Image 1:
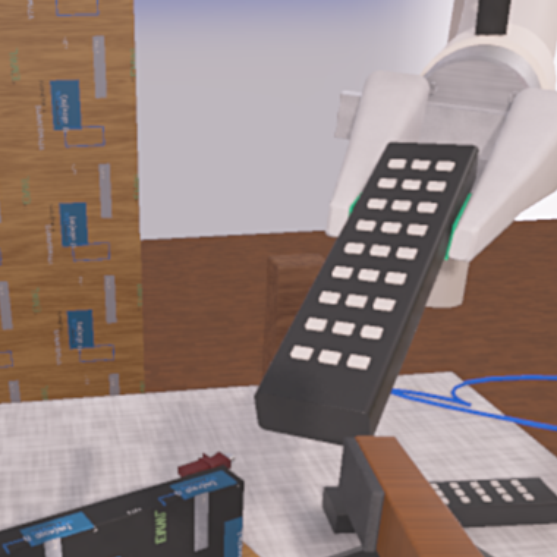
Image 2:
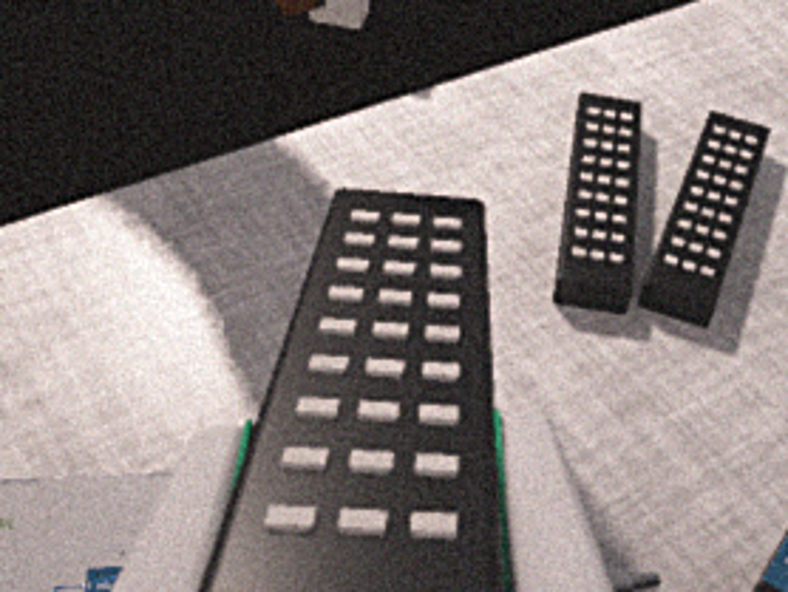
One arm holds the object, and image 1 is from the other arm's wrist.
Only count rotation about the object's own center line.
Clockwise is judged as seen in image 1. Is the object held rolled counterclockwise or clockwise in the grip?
Counterclockwise

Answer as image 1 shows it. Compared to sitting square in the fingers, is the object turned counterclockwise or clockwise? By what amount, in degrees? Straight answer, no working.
7° counterclockwise

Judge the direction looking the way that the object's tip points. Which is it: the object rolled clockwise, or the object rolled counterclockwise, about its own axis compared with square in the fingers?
Clockwise
